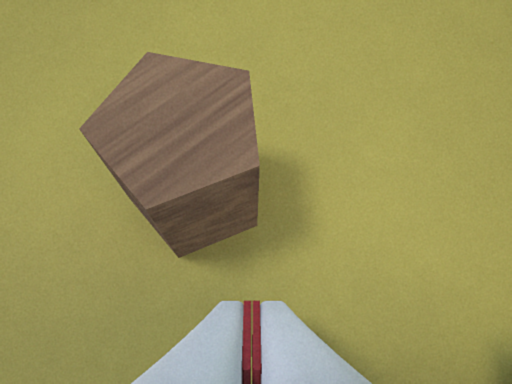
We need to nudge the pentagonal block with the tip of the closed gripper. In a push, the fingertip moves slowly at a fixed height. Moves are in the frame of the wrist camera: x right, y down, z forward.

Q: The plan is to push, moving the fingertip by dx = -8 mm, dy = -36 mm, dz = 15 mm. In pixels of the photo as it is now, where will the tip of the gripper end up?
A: (222, 159)

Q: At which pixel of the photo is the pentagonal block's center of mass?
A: (189, 163)

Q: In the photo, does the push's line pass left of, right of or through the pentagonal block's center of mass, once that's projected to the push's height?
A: Right of it

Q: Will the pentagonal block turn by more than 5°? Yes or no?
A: Yes
